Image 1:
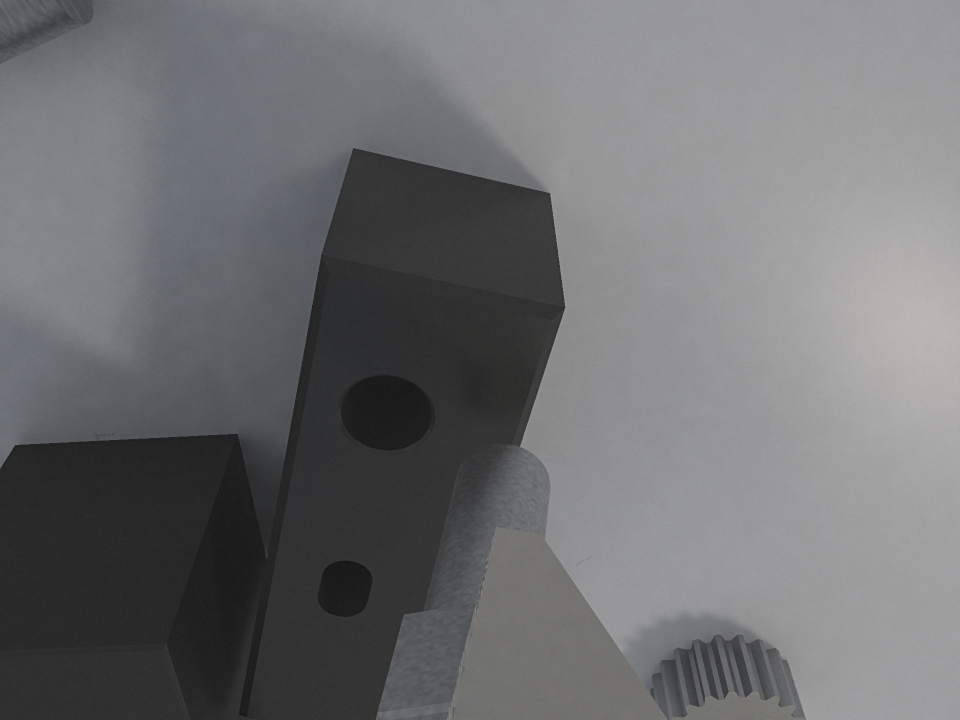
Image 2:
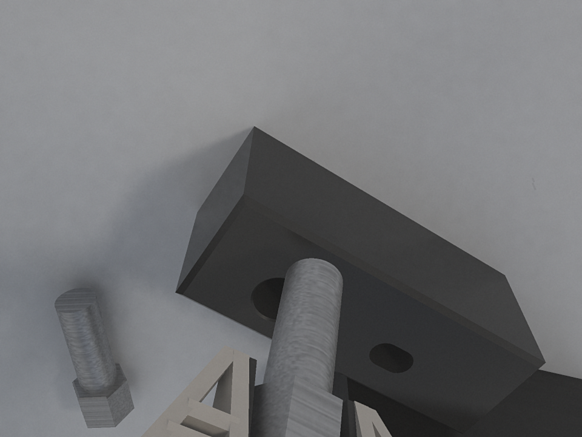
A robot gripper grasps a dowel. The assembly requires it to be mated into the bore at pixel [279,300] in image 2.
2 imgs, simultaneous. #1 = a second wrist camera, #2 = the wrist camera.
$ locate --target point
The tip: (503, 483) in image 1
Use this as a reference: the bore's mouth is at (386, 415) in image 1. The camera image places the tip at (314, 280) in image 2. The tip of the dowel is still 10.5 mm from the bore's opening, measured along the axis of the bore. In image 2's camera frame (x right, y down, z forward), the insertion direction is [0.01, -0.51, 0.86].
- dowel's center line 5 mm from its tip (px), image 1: (499, 507)
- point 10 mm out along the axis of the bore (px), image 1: (379, 463)
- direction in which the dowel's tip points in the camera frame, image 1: [0.12, -0.45, 0.89]
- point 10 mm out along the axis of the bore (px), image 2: (277, 330)
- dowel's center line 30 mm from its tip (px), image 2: (294, 404)
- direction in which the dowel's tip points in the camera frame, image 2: [0.13, -0.57, 0.81]
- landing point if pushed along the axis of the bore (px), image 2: (313, 251)
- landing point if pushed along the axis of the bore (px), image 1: (502, 432)

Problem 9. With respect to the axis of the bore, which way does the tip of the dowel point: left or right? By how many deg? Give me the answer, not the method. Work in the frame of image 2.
right, 7°

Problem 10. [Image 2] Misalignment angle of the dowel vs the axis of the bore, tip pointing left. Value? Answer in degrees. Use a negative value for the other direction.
-7

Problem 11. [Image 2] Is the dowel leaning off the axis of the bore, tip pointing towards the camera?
yes

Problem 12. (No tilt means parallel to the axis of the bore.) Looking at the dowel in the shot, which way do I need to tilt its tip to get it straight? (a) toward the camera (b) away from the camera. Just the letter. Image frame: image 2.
b

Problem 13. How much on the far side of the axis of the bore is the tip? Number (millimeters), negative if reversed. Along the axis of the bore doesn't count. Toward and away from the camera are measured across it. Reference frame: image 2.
-13.3

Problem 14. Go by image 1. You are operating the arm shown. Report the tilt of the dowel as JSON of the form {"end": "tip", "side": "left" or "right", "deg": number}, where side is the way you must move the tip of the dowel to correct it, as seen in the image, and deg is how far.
{"end": "tip", "side": "left", "deg": 7}

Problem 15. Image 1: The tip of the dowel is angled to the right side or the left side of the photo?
It is angled to the right side.
